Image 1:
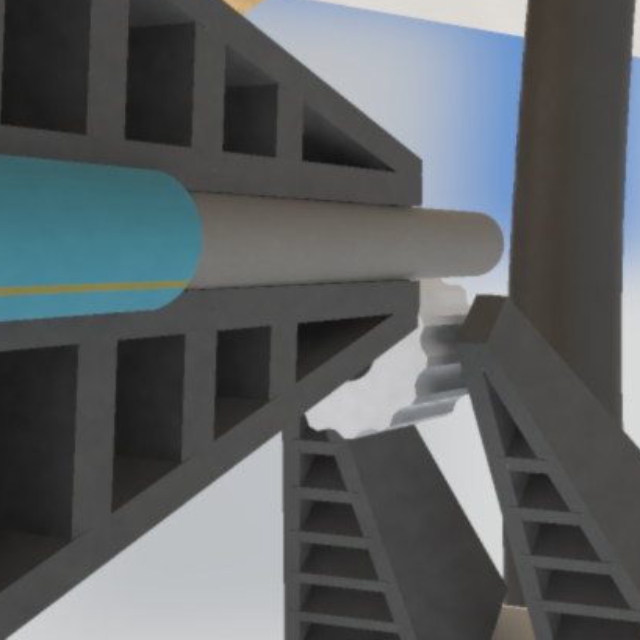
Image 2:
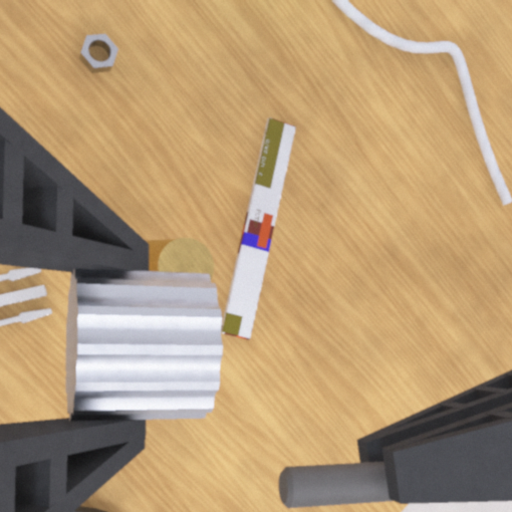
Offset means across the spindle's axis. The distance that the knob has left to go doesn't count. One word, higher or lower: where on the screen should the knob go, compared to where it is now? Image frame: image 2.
lower
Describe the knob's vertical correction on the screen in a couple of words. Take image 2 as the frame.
Move it down
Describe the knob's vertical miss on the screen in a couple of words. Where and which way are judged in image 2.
Too far up
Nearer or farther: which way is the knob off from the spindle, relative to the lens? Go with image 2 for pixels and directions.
Nearer
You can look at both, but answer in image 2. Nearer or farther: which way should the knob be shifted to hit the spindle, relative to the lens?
Farther
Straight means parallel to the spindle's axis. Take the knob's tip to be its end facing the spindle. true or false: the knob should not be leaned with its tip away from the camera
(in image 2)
true
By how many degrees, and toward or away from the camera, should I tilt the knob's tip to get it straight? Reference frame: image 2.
2 degrees, toward the camera.
